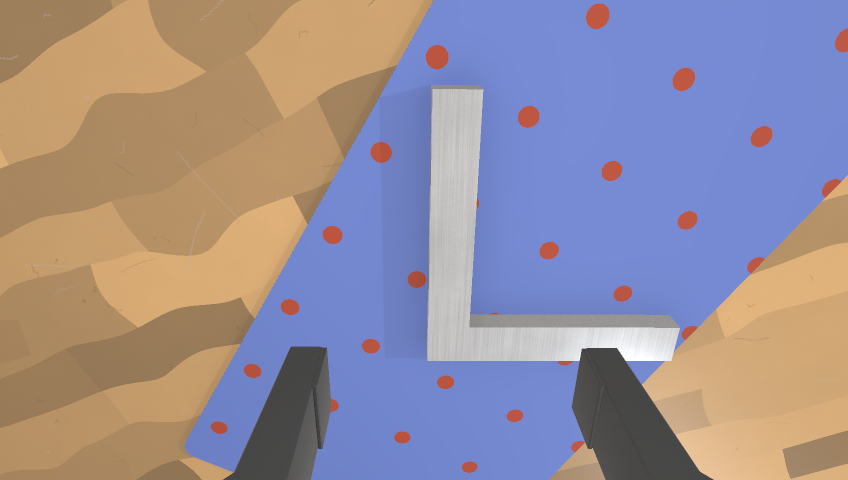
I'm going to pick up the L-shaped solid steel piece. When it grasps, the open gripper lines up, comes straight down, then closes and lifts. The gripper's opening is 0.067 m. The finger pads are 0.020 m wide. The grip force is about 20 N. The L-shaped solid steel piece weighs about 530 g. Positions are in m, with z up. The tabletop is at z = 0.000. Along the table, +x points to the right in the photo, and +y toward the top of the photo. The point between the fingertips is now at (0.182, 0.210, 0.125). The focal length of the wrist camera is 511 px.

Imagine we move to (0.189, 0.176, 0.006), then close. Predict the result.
It's held firmly, and lifts cleanly.
